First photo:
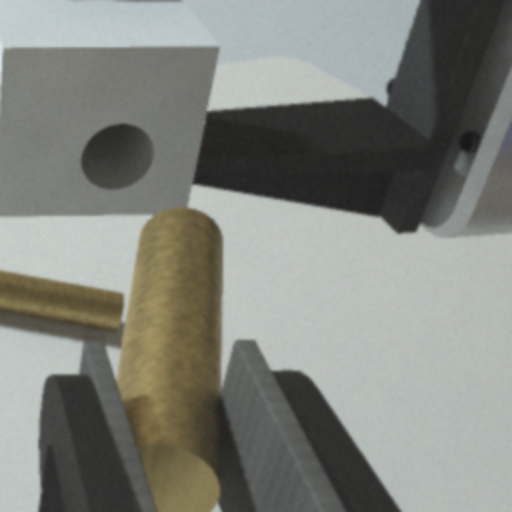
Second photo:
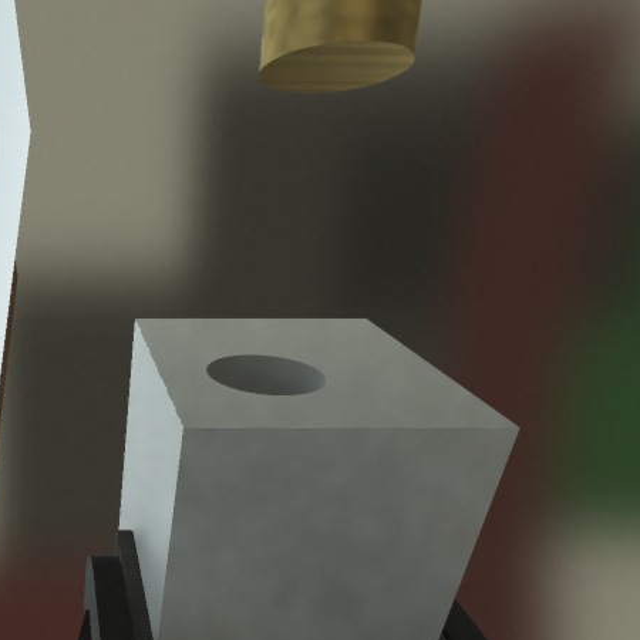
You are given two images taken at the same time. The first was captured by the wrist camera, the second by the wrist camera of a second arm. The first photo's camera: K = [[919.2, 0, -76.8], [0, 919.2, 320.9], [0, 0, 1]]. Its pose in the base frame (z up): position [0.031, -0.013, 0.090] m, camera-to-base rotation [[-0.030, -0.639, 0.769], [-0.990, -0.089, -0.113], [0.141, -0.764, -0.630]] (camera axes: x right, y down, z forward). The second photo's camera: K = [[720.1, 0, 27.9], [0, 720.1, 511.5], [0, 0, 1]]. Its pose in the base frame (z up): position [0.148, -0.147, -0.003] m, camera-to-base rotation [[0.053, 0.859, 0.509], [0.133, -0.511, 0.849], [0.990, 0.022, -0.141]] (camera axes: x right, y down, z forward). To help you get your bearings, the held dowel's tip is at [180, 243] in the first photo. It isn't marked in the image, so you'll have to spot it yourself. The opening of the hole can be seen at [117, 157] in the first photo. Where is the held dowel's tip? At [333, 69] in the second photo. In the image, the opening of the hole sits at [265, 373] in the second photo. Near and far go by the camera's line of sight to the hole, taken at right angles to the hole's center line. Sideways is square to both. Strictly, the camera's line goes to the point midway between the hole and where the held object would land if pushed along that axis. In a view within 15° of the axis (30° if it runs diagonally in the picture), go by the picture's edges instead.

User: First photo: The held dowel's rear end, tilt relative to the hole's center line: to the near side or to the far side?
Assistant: Near side
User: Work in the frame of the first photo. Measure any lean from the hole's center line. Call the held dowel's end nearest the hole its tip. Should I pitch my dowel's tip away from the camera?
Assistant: No.
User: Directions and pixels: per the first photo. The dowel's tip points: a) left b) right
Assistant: b
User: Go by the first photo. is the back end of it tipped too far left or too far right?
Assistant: left
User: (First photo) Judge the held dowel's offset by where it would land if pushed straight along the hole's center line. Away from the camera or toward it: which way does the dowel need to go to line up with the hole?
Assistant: toward
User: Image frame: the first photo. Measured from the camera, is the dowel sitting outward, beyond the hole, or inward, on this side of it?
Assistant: Outward
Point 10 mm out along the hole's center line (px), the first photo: [129, 183]
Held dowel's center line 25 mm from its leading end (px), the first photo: [172, 335]
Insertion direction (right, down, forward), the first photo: [-0.04, -0.60, 0.80]
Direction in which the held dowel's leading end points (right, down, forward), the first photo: [0.26, -0.56, 0.78]
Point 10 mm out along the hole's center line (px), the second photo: [280, 285]
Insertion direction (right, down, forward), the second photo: [0.00, 0.86, 0.52]
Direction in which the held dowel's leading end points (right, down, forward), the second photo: [-0.01, 0.97, 0.24]
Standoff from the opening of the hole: 30 mm
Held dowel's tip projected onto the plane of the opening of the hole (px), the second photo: [275, 385]
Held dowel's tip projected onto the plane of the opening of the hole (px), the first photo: [137, 157]
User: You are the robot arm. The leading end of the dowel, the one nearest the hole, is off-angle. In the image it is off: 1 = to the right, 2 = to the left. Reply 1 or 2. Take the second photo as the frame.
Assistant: 1
